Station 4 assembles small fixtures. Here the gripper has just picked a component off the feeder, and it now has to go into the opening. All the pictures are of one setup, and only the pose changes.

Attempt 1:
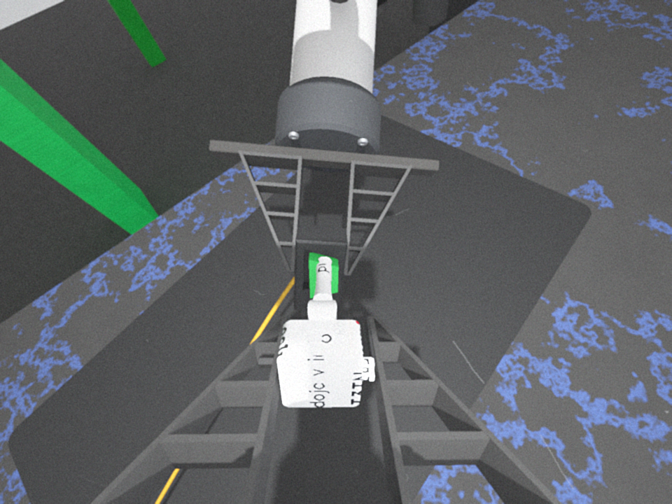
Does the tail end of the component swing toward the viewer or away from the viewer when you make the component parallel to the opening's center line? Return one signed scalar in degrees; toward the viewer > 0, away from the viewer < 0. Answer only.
0.1
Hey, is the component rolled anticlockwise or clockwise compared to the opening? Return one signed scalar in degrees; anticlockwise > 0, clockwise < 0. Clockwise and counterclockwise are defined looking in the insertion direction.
4.3
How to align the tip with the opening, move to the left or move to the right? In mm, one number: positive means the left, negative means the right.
2.5
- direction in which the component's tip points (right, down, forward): [-0.02, -0.53, 0.85]

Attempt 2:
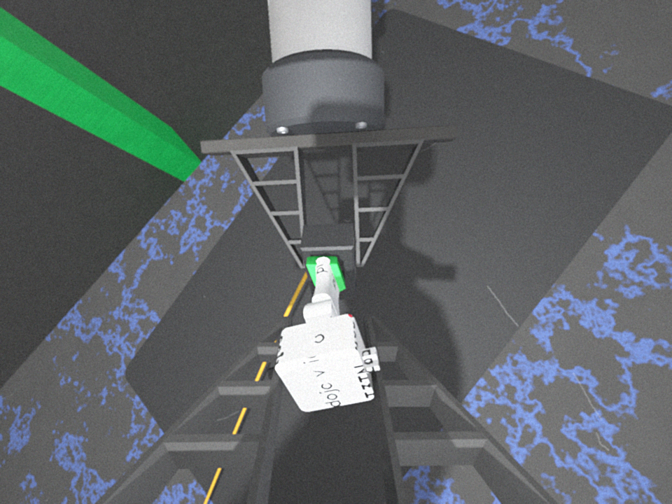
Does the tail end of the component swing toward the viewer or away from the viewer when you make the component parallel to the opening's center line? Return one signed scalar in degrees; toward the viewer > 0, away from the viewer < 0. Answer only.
-16.8
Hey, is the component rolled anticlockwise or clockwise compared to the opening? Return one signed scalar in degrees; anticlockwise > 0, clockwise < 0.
11.9
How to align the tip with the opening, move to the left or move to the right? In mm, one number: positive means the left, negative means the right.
-0.7
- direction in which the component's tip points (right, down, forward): [-0.02, -0.53, 0.85]

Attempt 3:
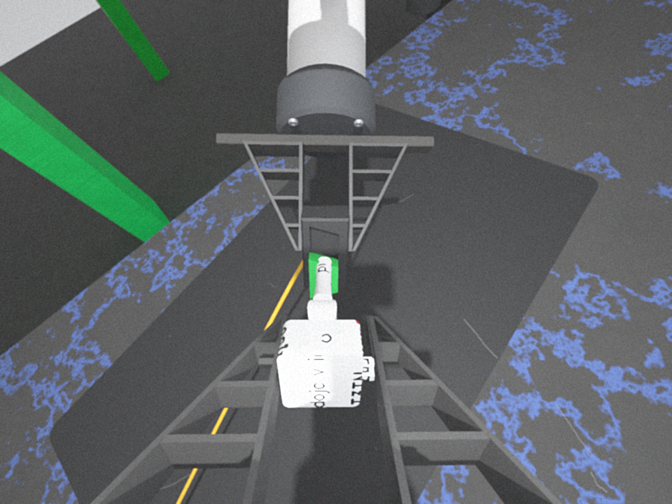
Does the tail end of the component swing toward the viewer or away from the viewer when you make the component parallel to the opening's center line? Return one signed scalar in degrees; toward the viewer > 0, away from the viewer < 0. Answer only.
0.0
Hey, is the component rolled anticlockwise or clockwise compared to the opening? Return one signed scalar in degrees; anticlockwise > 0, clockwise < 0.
0.0
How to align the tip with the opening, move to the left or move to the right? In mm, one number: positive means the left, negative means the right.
0.0
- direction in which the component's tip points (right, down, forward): [-0.02, -0.53, 0.85]

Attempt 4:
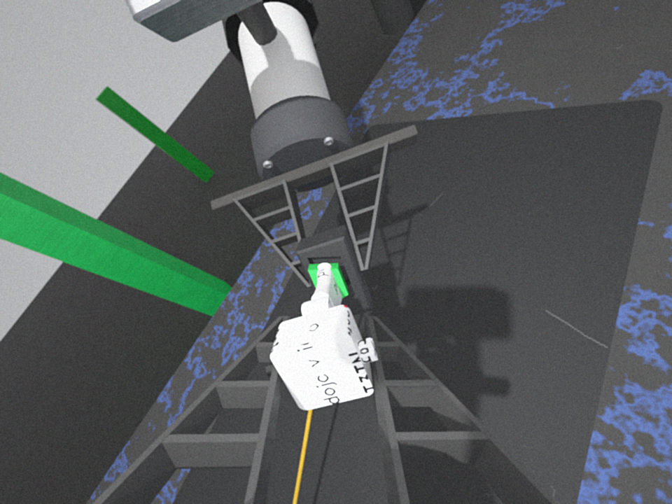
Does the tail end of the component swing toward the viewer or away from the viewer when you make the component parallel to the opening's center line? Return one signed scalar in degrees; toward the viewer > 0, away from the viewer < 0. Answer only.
-0.7
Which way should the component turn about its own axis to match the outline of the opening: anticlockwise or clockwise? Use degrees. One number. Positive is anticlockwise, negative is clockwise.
0.0
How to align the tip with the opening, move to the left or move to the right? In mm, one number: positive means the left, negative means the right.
-0.2
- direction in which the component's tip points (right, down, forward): [0.02, -0.41, 0.91]

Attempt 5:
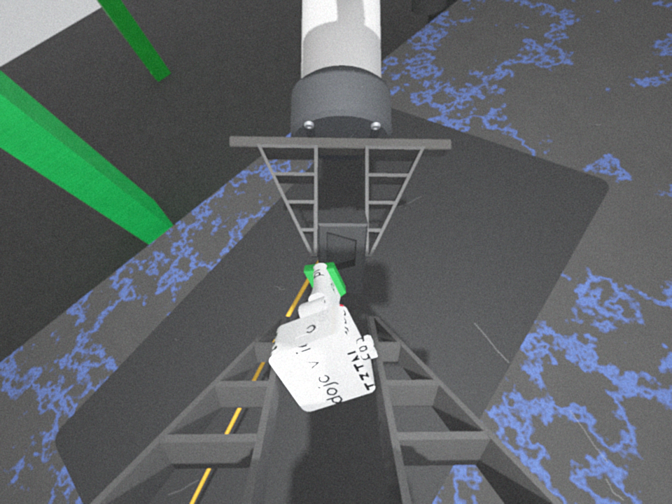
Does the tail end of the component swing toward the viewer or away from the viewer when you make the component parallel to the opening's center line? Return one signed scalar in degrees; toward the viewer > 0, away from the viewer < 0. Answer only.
-7.2
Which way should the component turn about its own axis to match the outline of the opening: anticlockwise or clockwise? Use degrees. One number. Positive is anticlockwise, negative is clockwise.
-24.7
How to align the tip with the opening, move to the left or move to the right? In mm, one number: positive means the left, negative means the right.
-7.1
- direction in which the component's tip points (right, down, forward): [-0.01, -0.42, 0.91]

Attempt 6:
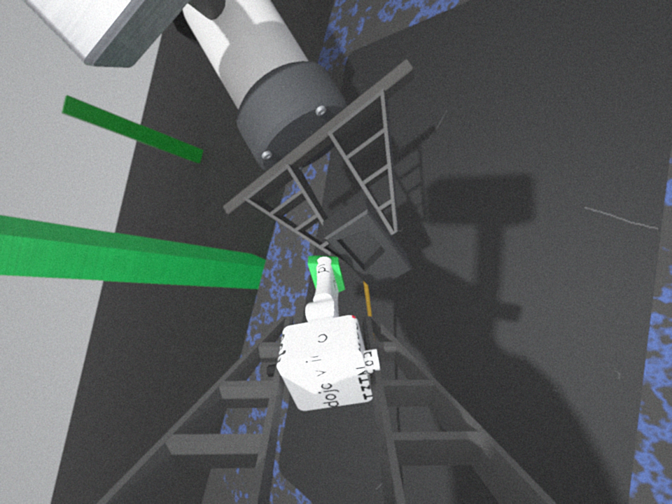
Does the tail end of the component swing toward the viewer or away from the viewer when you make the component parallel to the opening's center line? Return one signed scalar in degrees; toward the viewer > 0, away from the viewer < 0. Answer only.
-4.1
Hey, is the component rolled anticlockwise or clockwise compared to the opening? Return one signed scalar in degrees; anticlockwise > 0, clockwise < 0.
-23.8
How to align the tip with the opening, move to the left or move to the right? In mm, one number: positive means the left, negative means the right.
-18.2
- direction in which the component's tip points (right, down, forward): [-0.02, -0.53, 0.85]

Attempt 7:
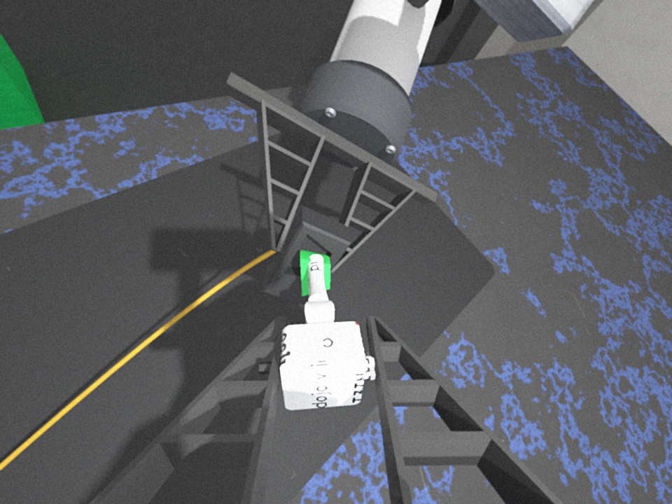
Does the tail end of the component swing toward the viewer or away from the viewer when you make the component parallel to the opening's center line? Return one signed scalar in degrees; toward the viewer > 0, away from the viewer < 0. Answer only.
0.4
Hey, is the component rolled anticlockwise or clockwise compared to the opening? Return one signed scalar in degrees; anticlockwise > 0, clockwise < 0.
28.6
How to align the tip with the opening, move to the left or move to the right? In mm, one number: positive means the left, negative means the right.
2.2
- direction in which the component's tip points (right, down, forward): [-0.10, -0.58, 0.81]

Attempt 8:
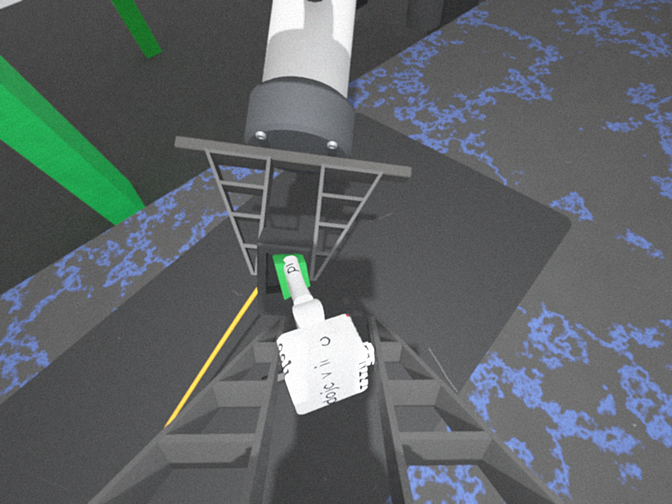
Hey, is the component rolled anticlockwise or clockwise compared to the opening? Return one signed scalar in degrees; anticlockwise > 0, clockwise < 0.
13.4
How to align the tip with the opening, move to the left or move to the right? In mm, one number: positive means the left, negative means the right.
2.6
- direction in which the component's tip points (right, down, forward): [-0.33, -0.56, 0.76]
